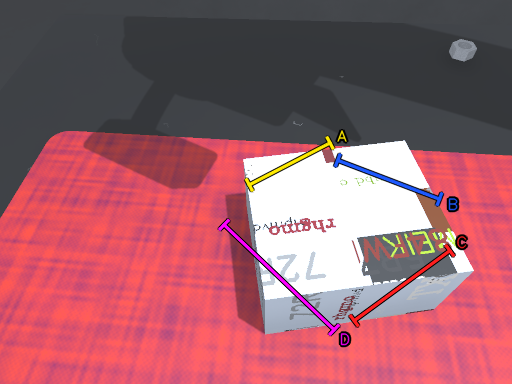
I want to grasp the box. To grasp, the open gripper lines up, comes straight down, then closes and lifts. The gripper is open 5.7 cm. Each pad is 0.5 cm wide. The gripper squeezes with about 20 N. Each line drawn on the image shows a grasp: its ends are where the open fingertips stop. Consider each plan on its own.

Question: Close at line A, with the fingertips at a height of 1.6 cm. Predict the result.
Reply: A finger hits the box on the way in.

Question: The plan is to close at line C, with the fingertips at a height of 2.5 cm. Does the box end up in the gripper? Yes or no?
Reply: No

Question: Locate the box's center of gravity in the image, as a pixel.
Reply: [337, 233]
